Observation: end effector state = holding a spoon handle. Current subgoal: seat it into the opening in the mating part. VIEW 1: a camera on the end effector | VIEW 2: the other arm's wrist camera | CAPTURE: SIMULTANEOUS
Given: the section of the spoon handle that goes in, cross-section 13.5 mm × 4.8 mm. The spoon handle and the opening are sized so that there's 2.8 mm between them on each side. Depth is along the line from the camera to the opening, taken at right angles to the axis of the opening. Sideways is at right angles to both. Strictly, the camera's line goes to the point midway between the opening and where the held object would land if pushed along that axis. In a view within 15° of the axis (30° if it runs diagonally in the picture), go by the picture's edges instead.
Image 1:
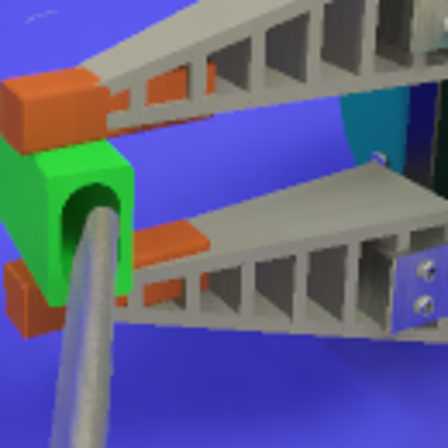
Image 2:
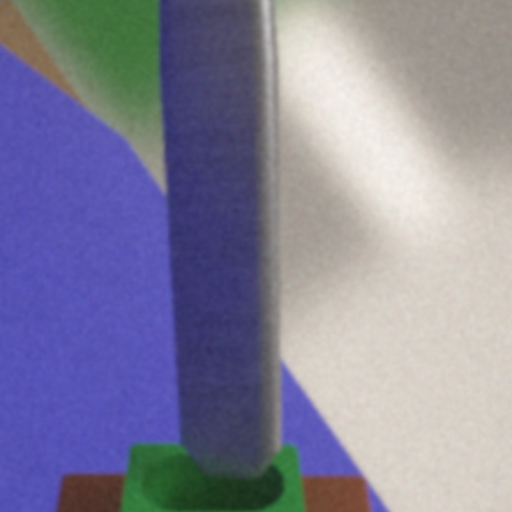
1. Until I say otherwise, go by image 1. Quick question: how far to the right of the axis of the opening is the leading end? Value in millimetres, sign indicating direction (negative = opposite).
1.4
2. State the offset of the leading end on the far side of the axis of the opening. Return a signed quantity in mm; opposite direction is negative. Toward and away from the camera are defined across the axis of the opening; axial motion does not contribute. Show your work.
Image 1: leading end at [96, 229], opening at [91, 236]
Image 2: leading end at [230, 472], opening at [213, 482]
Let g be the gap along the axis, d the offset away from image 1's camera, and s the offset to the right in image 1
s ≈ 1.4 mm
In image 1 it looks -0.4 mm out along the axis: 0.57 g + 0.82 d - 0.01 s = -0.4
In image 2 it looks 1.2 mm out along the axis: 0.69 g - 0.39 d - 0.61 s = 1.2
Solving: g = 1.9 mm, d = -1.8 mm
Answer: -1.8
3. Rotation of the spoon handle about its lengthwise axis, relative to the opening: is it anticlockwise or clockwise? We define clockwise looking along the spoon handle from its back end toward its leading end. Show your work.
Across its leading end, its midline runs from [87, 227] to [104, 232]
Matched to the opening, that would run from [87, 229] to [105, 230]
So it's rolled about 17° clockwise
Answer: Clockwise
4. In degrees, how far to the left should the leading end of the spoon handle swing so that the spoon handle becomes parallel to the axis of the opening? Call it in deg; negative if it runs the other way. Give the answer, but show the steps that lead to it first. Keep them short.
Leading end at [96, 229]
30 mm back along its center line: [86, 347]
If it were straight, that would be at [174, 333]
The difference has a component of 79.3 px to the left
At about 7.47 px/mm, that's 79.3 / 7.47 = 10.6 mm
Its back end leans asin(10.6 / 30) = 21° that way, so its leading end points to the right
Answer: 21
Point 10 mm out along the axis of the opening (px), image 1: [113, 267]
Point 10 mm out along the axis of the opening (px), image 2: [213, 427]
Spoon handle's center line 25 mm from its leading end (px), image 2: [224, 281]
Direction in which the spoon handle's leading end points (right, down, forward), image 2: [0.04, 0.94, 0.33]
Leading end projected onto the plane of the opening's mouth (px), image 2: [230, 483]
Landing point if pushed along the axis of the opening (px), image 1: [92, 224]
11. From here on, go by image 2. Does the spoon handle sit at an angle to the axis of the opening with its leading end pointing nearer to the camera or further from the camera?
Nearer
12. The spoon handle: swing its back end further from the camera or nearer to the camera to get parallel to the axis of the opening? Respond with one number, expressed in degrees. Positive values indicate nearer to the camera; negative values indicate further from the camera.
23
